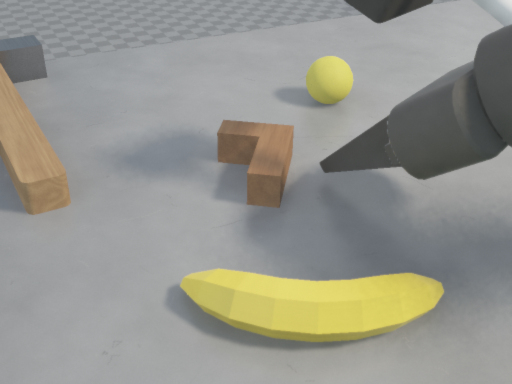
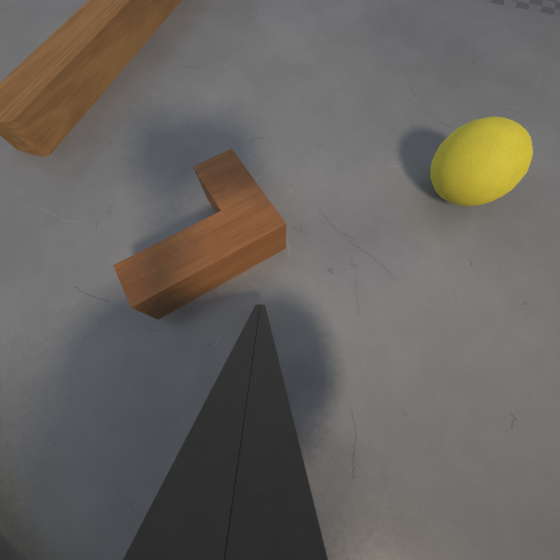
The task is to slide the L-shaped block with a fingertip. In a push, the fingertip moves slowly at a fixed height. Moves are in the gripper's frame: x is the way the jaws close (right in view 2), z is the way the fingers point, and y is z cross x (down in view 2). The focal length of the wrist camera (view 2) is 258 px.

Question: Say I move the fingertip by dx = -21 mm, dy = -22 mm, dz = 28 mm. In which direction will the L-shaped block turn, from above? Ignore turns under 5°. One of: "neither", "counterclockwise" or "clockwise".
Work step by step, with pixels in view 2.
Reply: The push goes from (261, 310) to (220, 243).
In view 2, it goes mostly up.
The center of mass is at (216, 236). Projected to the push's height, it's at (218, 240).
The push's line passes through the center of mass.
Pushing up, through the center of mass, slides it with almost no turn.
Answer: neither

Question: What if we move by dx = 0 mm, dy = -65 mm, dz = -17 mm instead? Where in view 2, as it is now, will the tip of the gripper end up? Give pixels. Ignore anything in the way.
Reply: (242, 163)

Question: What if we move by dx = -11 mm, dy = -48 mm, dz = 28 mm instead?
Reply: (233, 189)

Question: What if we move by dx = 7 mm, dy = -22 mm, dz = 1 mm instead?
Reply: (273, 267)

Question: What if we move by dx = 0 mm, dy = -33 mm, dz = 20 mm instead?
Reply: (258, 226)
